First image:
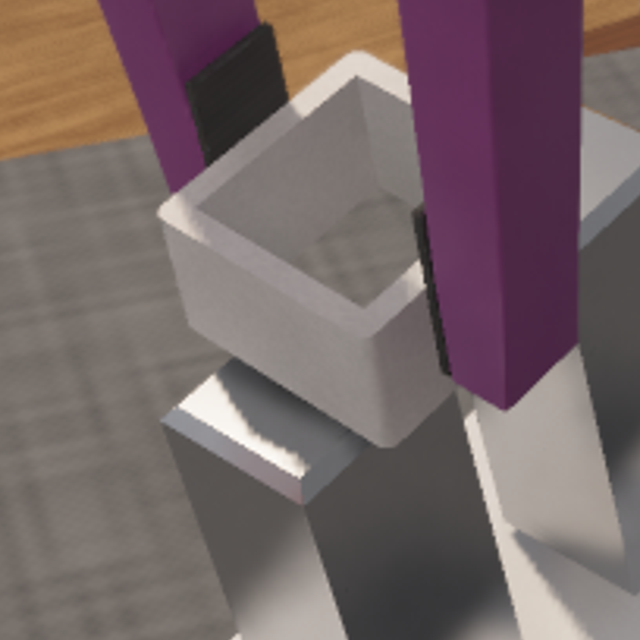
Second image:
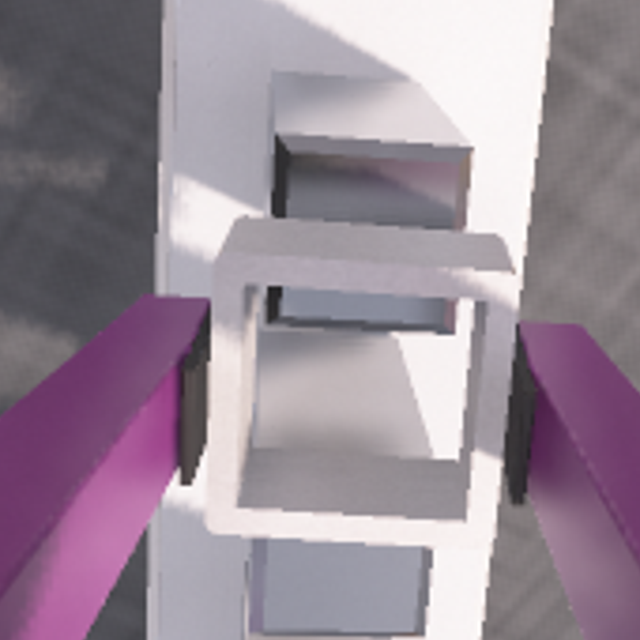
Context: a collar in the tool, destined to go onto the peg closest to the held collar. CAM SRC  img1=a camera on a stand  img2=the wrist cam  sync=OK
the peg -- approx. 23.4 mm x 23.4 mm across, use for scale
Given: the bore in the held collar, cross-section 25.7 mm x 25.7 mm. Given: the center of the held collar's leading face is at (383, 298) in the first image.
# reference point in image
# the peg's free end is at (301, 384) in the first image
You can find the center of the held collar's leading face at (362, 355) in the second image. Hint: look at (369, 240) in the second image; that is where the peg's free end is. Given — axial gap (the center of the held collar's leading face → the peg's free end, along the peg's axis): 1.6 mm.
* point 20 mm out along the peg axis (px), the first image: (260, 255)
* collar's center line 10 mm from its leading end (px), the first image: (370, 238)
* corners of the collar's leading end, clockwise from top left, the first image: (183, 324), (377, 159), (580, 273), (389, 454)
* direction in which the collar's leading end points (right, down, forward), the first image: [0.05, 0.75, 0.66]
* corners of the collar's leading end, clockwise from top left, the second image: (232, 213), (508, 234), (482, 486), (223, 469)
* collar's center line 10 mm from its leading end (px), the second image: (360, 382)
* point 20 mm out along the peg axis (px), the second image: (383, 285)
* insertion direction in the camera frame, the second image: [-0.13, -0.33, 0.94]
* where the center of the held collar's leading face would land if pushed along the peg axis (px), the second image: (361, 350)
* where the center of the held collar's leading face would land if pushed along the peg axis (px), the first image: (385, 308)
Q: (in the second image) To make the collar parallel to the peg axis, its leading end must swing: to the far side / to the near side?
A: near side
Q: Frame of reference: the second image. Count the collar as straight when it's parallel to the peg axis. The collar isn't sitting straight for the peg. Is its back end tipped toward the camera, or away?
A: Toward
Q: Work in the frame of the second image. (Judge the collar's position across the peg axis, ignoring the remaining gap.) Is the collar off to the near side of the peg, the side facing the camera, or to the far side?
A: far
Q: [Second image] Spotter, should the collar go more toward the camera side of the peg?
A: Yes
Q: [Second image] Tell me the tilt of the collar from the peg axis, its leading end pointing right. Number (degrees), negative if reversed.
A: 5
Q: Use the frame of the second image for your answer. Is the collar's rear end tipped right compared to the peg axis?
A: no
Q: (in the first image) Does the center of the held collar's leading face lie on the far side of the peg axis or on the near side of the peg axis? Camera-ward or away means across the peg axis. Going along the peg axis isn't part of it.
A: far side
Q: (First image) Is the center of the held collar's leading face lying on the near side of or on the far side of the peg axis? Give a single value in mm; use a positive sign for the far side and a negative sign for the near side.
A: 7.6
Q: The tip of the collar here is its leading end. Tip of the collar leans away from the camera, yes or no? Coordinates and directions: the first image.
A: Yes
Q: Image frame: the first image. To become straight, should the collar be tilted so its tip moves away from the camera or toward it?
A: It should be tilted so its tip moves toward the camera.
